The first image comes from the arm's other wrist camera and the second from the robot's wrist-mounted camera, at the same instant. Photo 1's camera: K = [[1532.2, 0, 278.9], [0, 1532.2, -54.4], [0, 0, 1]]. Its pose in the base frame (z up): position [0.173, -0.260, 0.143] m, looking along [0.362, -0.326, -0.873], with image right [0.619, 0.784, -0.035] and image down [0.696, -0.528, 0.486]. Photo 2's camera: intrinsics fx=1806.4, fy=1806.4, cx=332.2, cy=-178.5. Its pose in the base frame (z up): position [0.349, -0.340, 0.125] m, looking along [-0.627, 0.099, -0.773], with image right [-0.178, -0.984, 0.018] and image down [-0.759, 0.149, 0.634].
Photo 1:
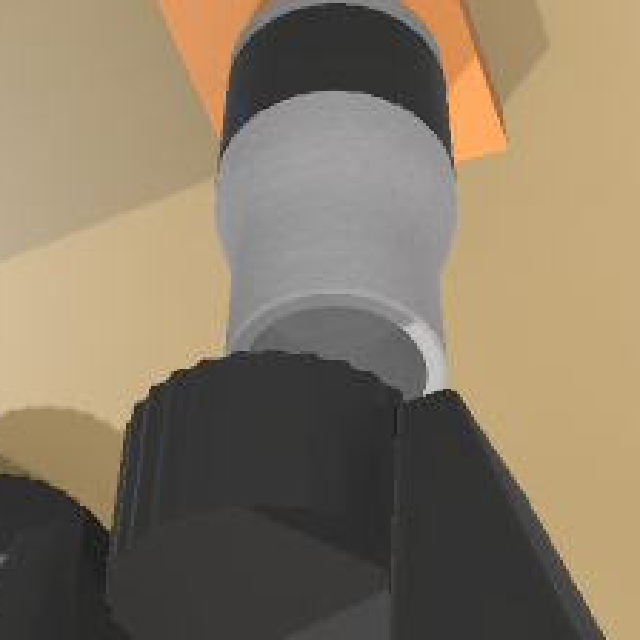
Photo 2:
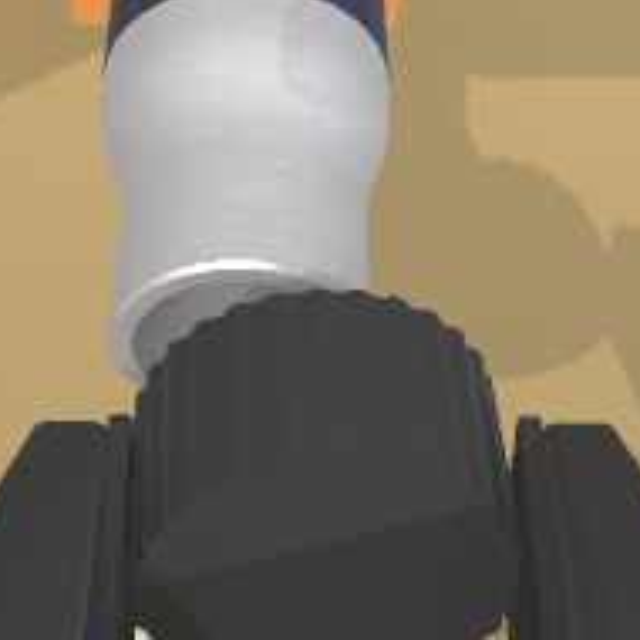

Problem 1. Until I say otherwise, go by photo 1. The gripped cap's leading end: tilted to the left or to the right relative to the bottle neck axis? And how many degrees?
0.3° left

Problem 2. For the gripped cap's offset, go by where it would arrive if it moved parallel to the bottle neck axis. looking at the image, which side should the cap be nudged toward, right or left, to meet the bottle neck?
right

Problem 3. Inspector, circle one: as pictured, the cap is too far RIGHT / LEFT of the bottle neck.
Left

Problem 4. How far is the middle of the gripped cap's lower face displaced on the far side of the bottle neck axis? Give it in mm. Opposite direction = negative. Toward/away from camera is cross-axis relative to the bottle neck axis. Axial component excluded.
2.5

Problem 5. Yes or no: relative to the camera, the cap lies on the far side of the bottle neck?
Yes

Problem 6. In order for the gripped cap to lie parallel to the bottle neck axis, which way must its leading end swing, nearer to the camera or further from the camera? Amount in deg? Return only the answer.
7.4° further

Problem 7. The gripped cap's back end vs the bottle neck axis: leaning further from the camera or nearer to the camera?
further
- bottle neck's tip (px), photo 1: (334, 375)
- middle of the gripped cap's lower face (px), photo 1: (276, 448)
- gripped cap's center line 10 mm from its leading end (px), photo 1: (272, 565)
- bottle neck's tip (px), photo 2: (239, 346)
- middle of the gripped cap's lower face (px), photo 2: (314, 415)
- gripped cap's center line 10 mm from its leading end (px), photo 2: (325, 545)
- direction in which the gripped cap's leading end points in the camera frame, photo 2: [-0.08, -0.54, 0.84]
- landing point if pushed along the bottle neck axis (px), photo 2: (313, 344)
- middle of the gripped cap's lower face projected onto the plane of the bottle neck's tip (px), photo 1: (279, 396)

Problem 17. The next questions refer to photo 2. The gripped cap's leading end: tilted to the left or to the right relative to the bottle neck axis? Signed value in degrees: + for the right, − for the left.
-3.1
